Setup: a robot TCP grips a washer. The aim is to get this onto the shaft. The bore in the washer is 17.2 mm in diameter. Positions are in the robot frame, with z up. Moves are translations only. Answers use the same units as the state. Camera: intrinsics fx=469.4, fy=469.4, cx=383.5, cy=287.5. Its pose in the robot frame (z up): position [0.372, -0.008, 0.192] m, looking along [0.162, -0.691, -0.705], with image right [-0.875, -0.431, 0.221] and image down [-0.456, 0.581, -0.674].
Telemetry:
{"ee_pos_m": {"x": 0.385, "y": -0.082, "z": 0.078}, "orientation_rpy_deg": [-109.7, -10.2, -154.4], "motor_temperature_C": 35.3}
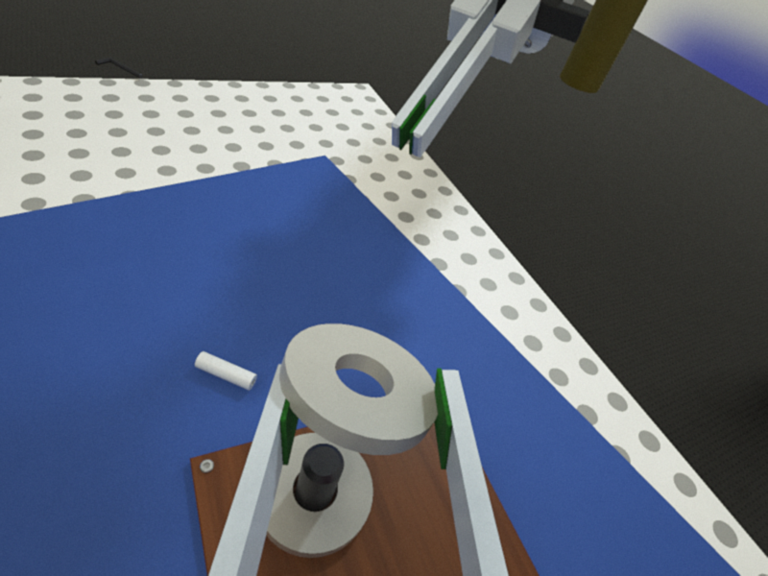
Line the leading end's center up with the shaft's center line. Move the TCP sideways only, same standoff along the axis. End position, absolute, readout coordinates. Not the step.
{"x": 0.387, "y": -0.079, "z": 0.078}

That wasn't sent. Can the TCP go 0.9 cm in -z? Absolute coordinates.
{"x": 0.385, "y": -0.082, "z": 0.069}
